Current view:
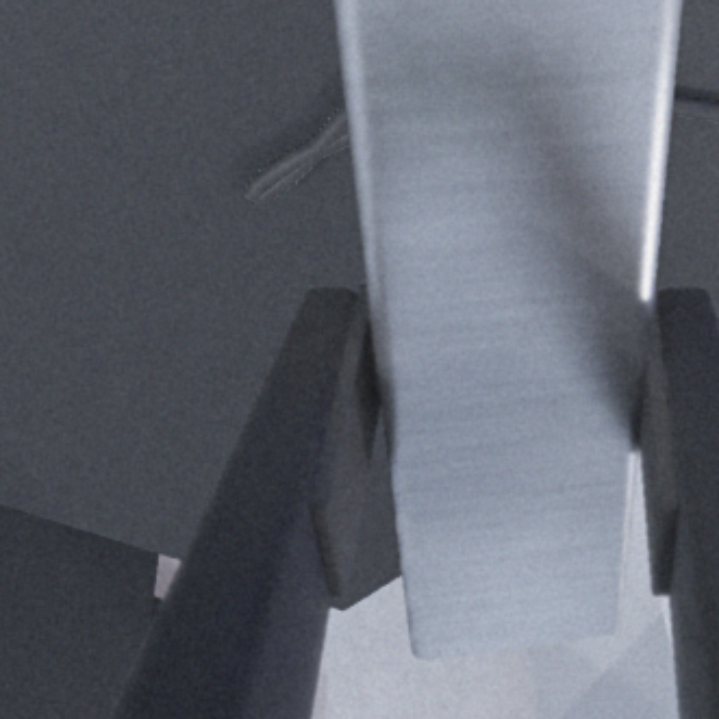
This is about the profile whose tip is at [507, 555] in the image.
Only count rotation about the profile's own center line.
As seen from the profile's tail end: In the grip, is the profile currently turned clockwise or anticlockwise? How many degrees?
Anticlockwise, 9 degrees
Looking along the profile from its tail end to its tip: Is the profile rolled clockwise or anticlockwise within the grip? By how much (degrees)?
Anticlockwise, 9 degrees
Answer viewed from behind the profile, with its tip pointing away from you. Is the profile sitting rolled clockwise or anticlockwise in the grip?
Anticlockwise
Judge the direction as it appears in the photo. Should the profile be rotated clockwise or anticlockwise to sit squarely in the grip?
Clockwise
